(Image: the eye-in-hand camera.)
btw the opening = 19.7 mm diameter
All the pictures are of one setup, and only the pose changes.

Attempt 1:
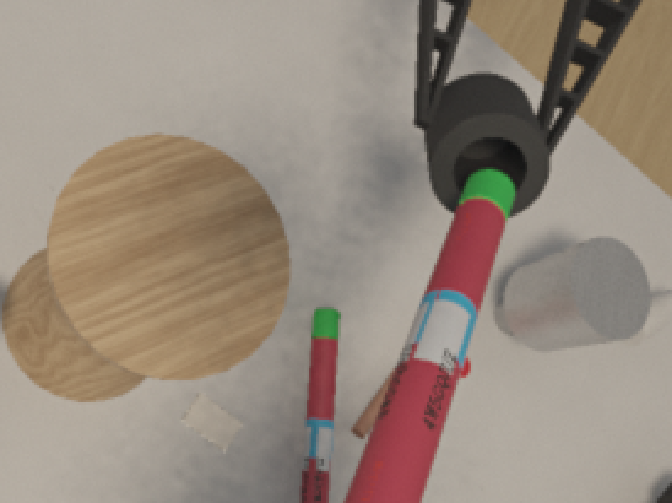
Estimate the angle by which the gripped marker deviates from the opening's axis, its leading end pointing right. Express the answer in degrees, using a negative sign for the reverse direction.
17

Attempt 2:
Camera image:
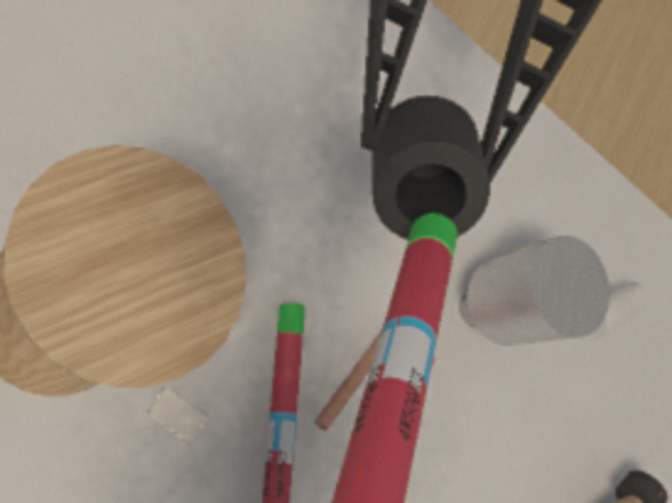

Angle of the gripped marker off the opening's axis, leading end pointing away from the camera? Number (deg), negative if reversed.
6

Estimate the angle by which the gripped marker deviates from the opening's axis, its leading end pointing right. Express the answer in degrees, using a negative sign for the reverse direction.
9

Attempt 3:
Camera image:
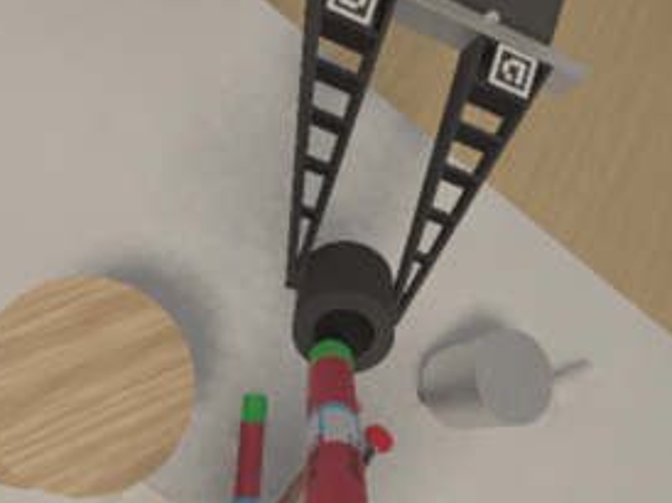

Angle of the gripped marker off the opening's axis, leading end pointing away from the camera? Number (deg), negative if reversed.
20

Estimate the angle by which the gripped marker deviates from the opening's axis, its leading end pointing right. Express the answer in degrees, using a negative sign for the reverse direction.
-2

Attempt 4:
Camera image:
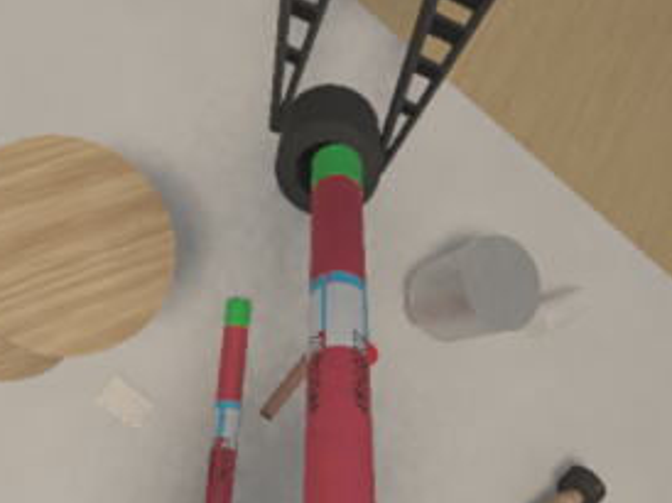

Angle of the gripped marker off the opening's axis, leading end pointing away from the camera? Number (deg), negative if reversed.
-7

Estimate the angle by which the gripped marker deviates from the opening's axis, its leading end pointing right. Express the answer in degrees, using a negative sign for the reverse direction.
-2

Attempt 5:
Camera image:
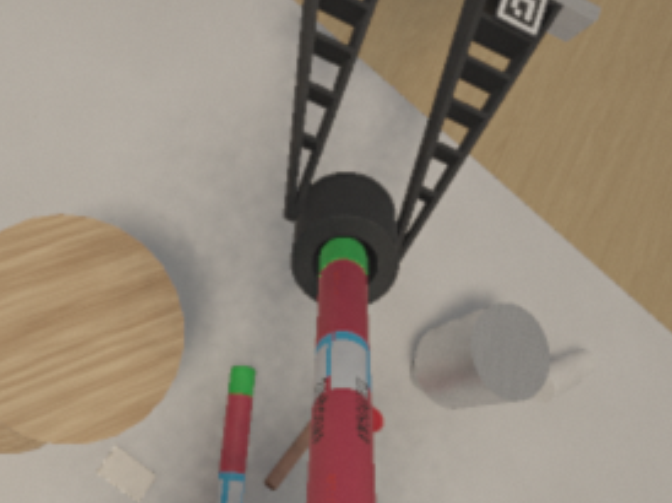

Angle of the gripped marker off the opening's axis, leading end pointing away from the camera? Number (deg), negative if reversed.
4

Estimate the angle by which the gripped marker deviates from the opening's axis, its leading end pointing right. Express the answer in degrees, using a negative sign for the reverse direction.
0

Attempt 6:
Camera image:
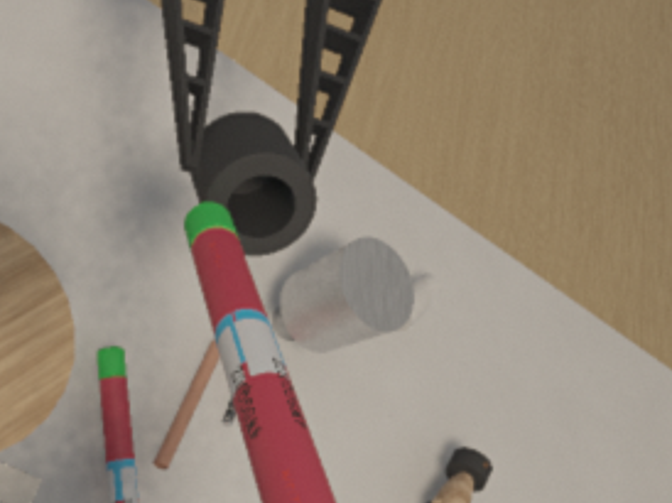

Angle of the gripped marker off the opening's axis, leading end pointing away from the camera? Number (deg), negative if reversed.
0

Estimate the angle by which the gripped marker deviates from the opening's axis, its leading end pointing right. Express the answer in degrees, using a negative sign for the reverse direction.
0

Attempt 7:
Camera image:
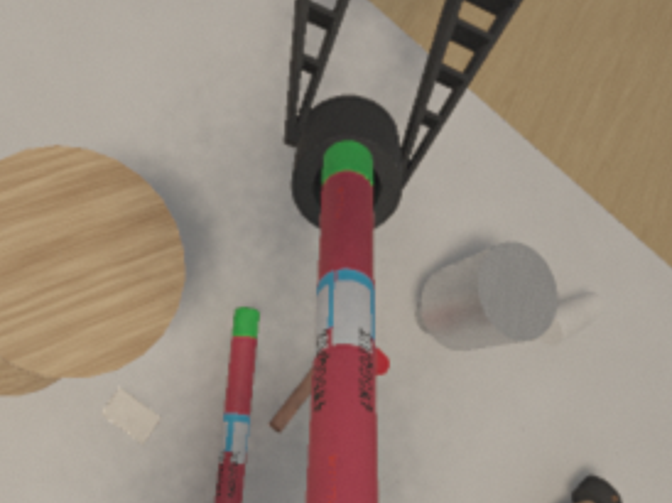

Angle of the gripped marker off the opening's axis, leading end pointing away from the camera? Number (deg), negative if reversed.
-7

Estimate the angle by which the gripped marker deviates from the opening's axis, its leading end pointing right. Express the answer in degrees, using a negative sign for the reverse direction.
0

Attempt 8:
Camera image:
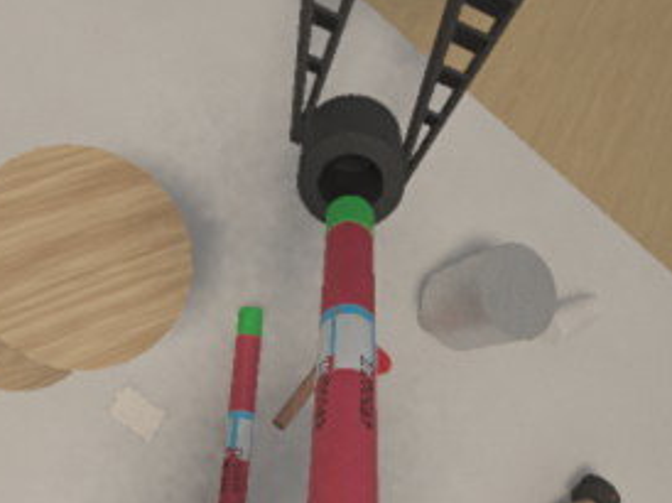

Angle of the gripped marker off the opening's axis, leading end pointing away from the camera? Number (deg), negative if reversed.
0

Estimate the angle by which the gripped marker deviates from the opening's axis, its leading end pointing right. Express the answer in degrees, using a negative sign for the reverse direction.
0
